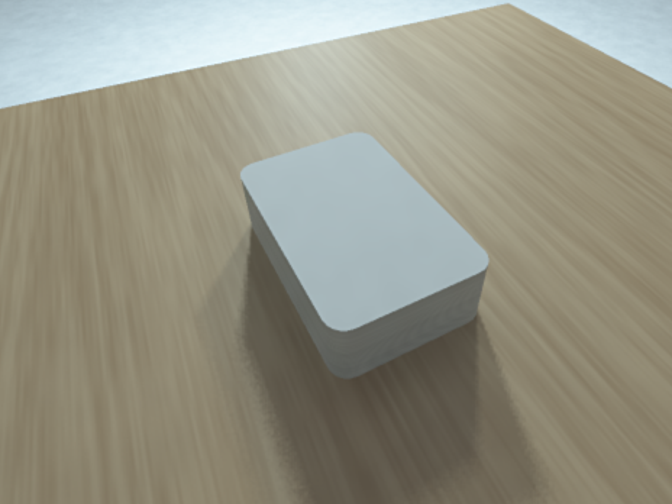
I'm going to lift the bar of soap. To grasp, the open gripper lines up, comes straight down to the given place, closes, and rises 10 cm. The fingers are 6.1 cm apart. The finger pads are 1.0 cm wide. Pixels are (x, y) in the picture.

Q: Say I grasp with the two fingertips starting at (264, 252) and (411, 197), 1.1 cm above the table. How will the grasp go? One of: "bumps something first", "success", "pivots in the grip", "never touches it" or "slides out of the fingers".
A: success
